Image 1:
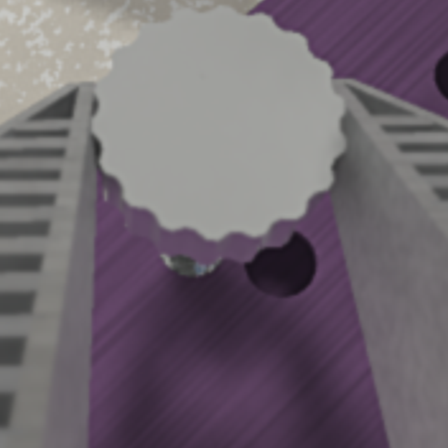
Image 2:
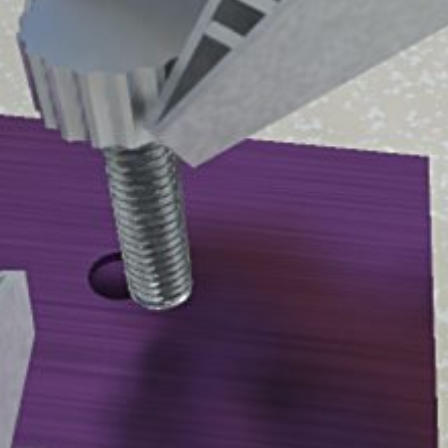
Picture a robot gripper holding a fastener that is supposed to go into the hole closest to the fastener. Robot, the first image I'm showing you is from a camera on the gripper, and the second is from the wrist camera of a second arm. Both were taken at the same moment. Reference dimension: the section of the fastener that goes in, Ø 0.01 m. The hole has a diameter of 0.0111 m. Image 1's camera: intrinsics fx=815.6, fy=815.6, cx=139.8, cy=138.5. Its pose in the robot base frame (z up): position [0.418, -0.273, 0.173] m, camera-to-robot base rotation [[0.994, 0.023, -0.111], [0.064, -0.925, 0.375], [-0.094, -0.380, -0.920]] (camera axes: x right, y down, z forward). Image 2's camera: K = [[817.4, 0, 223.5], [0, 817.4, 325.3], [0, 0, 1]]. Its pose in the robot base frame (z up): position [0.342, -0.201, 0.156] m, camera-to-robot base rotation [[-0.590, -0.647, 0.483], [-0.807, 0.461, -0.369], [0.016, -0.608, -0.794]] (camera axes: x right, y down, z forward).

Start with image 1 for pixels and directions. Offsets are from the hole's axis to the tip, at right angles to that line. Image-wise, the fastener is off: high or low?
High

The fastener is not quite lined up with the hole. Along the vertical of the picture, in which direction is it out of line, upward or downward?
Upward

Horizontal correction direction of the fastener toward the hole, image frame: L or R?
R

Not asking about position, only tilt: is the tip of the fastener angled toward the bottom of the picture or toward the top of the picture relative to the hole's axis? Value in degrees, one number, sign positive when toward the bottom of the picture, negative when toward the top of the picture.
0

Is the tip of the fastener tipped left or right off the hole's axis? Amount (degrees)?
left, 5°
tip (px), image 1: (191, 243)
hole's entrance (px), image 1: (280, 261)
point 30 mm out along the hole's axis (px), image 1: (296, 200)
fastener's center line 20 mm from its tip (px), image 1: (200, 199)
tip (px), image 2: (161, 288)
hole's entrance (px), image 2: (120, 275)
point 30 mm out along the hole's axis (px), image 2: (102, 138)
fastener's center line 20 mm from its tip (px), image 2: (146, 187)
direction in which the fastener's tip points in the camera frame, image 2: [0.05, 0.66, 0.75]
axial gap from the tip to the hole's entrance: 9.3 mm
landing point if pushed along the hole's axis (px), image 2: (163, 324)
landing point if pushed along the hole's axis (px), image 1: (193, 259)
